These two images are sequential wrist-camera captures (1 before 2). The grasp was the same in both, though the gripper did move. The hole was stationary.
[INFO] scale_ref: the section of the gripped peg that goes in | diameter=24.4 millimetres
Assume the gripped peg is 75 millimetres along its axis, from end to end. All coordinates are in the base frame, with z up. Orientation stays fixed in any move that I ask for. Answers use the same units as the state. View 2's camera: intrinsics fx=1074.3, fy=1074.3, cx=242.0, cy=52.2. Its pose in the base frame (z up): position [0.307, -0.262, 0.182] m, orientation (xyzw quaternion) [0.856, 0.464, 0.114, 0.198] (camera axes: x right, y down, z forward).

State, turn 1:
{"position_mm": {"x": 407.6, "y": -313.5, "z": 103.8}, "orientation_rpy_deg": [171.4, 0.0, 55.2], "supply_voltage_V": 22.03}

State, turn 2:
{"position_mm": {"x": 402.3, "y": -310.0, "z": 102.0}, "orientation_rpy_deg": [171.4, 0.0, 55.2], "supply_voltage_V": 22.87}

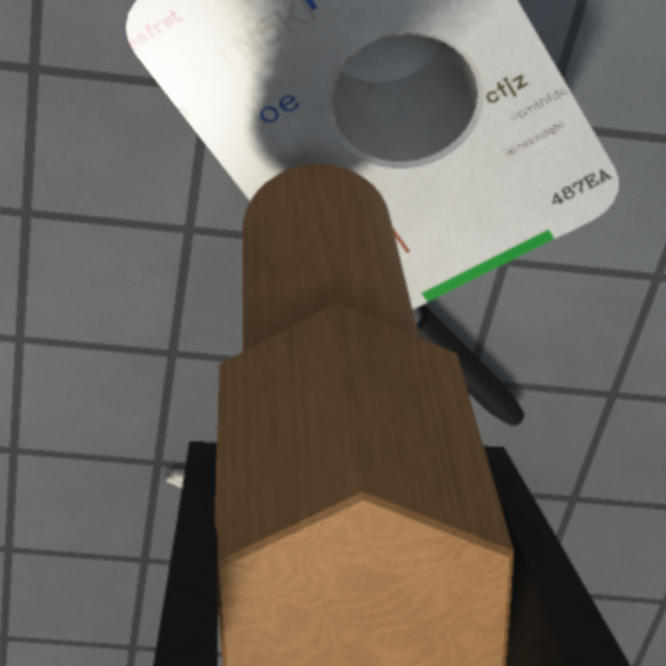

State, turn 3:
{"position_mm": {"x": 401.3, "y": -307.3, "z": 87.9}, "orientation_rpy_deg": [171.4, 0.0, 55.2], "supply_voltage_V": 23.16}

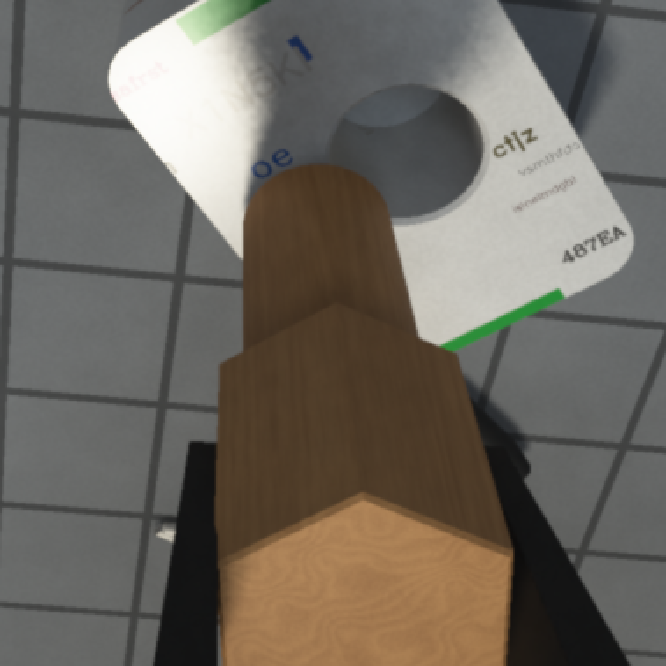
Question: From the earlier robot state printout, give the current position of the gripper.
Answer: {"x": 401.3, "y": -307.3, "z": 87.9}
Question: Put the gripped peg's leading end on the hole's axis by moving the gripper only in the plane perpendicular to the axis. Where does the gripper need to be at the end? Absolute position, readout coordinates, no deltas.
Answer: {"x": 399.6, "y": -288.7, "z": 87.9}
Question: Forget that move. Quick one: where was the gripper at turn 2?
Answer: {"x": 402.3, "y": -310.0, "z": 102.0}
